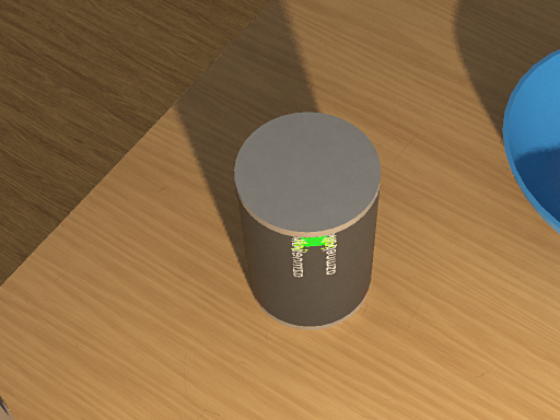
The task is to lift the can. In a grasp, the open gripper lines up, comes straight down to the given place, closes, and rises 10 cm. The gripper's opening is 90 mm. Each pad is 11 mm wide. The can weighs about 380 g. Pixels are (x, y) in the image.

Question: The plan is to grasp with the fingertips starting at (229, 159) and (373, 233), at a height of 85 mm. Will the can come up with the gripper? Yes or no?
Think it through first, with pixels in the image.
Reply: Way in: clear.
The fingers overlap it by 25 mm from their tips.
Width at the pads: 73 mm
Once gripped, the pads press on it head-on.
Weight: about 380 g
Center of mass: (309, 227), 1 mm horizontally from the middle of where it's gripped
The pads can hold that.
Answer: Yes
